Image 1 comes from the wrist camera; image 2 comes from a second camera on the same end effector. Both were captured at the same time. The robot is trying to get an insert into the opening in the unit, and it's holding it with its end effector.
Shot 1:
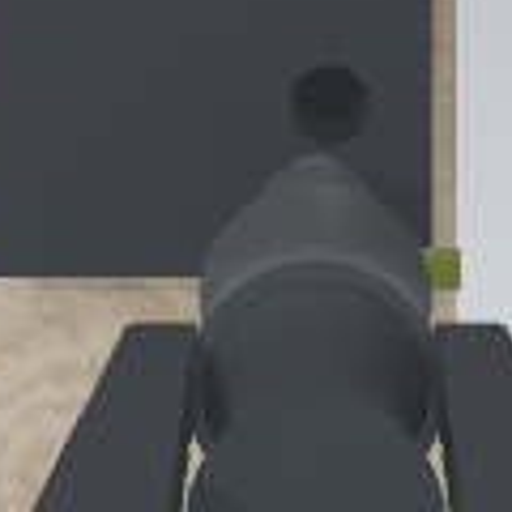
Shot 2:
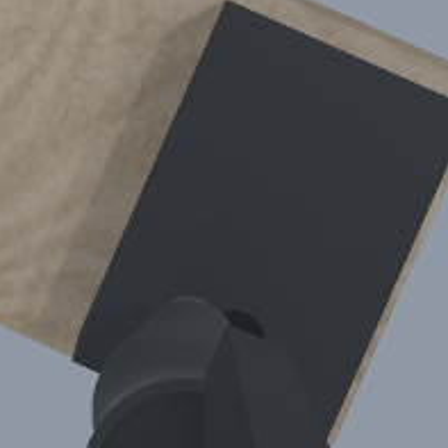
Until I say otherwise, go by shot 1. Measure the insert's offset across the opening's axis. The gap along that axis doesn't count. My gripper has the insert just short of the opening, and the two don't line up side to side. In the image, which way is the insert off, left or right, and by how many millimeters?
Left, 1.3 mm
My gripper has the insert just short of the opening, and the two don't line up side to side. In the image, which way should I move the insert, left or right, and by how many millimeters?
Right, 1.3 mm
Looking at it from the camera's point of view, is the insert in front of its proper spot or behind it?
behind
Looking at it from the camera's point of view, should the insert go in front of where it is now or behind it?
front
